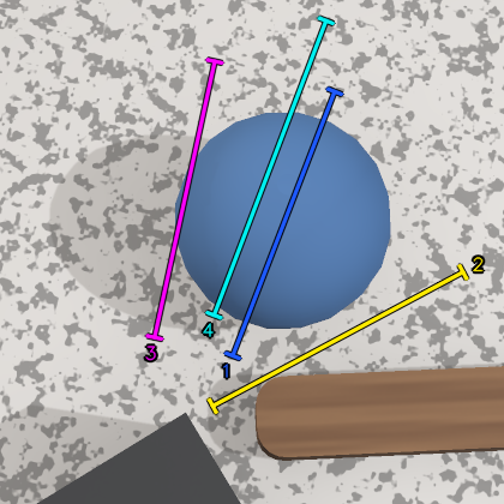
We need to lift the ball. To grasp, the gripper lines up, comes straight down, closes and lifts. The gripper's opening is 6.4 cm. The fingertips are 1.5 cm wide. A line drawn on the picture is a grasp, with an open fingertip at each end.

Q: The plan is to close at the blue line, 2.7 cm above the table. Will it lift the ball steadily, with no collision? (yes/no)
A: yes
